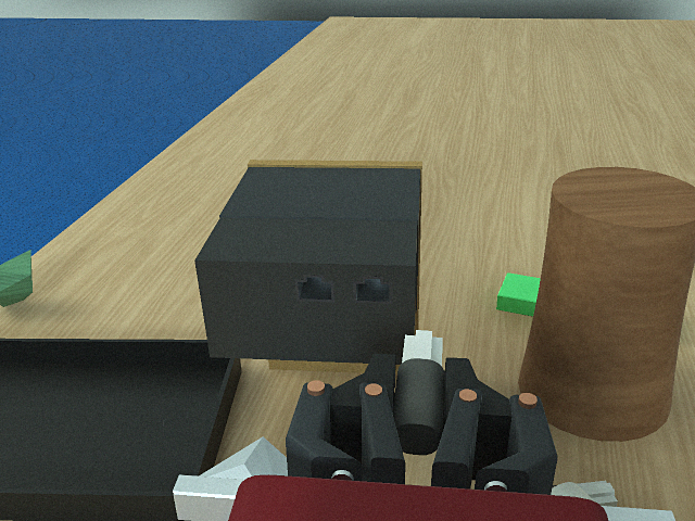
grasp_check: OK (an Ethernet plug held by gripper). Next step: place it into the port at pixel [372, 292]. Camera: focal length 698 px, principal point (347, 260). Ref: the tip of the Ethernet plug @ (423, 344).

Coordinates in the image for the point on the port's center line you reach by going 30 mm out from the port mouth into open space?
(366, 341)
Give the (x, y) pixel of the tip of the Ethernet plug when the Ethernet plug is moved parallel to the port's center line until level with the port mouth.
(424, 283)
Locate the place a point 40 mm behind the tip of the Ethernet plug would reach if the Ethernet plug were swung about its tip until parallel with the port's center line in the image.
(422, 435)
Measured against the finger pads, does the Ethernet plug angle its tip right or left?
Right
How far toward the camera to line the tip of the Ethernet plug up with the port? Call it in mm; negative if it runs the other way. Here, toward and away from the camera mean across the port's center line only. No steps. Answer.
-6
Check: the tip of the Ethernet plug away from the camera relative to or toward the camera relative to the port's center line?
Toward
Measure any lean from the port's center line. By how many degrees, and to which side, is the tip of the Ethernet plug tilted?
2° to the right
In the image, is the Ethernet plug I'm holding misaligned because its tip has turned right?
Yes
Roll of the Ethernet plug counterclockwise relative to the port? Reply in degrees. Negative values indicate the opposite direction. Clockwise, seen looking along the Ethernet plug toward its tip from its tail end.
-1
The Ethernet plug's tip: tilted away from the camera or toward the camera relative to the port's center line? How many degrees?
Away, 1 degree
